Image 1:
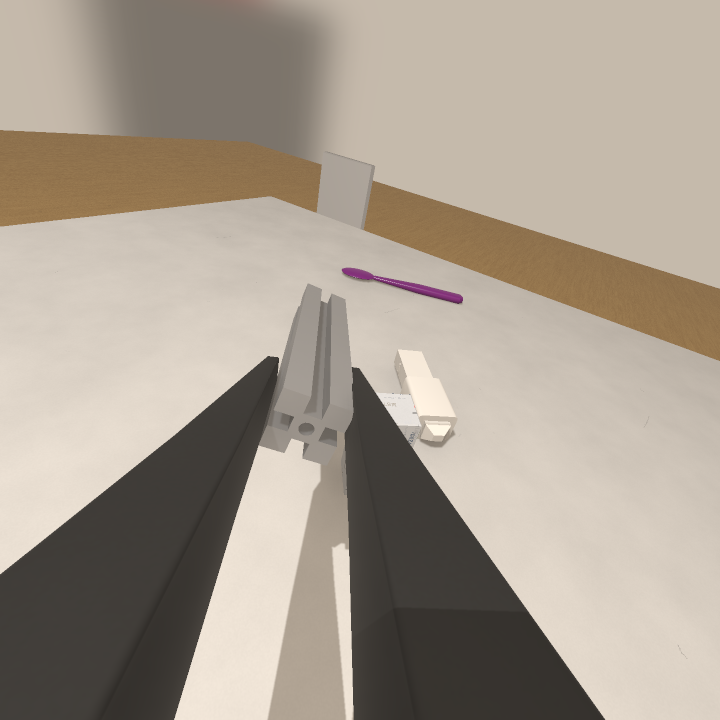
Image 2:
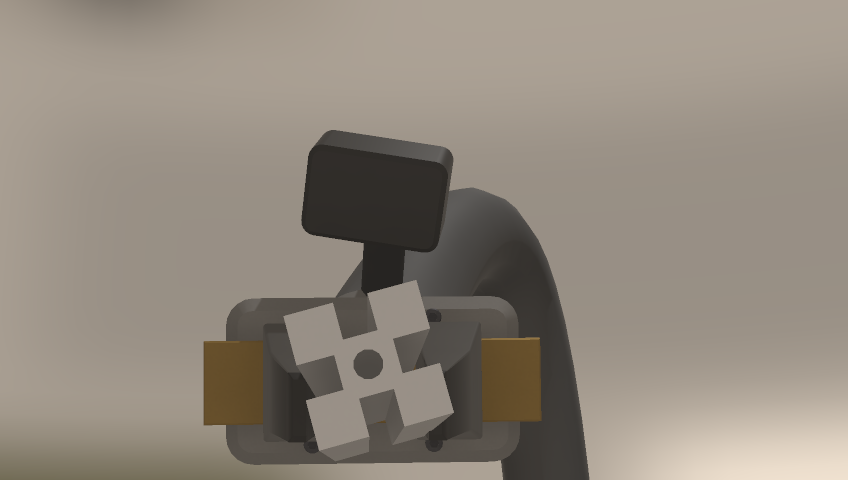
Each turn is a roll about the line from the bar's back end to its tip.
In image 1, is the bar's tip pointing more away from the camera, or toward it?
Away

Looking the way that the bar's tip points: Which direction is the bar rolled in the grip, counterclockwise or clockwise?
Clockwise

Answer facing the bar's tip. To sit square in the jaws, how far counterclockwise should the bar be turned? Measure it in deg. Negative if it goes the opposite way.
-15

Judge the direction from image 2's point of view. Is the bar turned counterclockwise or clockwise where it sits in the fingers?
Counterclockwise

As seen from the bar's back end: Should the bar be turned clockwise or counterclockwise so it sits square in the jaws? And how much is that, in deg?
Counterclockwise, 15 deg
